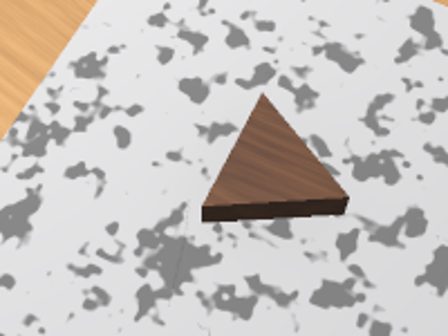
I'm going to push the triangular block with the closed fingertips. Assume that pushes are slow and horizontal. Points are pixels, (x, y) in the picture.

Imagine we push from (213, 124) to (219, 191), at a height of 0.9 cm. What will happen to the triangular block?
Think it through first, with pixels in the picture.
In the picture, it goes mostly down.
The center of mass is at (269, 173).
The push's line passes left of the center of mass.
Pushing down, left of the center of mass, turns it counterclockwise.
Answer: It slides, and turns counterclockwise by about 20° (seen from above).
